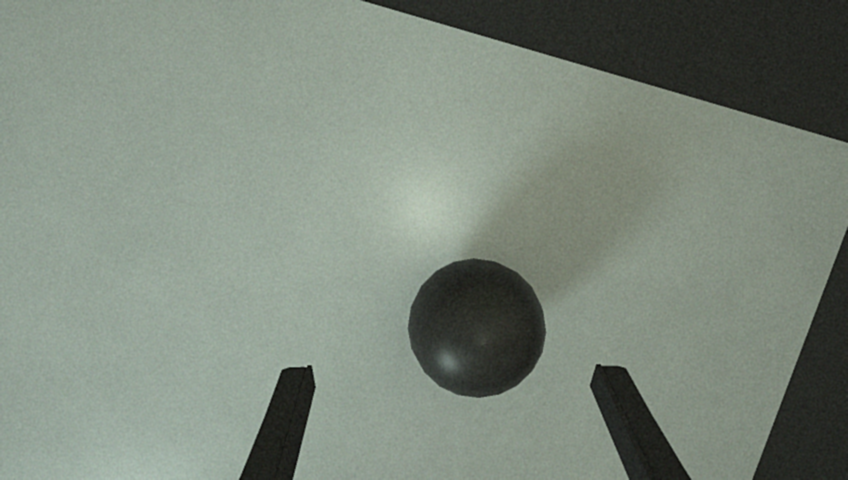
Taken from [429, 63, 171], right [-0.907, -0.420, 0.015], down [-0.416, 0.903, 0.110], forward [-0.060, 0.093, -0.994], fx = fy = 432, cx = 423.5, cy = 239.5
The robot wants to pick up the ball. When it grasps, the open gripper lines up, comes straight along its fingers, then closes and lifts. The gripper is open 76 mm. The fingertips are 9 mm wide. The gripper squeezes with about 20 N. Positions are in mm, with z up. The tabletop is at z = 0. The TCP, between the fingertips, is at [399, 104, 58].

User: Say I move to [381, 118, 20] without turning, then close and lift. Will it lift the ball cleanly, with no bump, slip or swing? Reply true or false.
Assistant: false

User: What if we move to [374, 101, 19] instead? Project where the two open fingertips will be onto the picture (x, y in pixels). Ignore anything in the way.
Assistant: [407, 352] and [615, 351]

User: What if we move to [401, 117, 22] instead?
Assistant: [321, 363] and [533, 362]

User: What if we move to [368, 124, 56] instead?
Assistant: [389, 477] and [654, 475]

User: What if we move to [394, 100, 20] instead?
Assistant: [357, 328] and [568, 328]

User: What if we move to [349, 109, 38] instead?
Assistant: [466, 424] and [697, 422]

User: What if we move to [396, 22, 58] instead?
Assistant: [455, 97] and [750, 99]

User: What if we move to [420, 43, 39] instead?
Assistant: [345, 144] and [598, 145]

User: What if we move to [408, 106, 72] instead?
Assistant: [266, 393] and [582, 391]
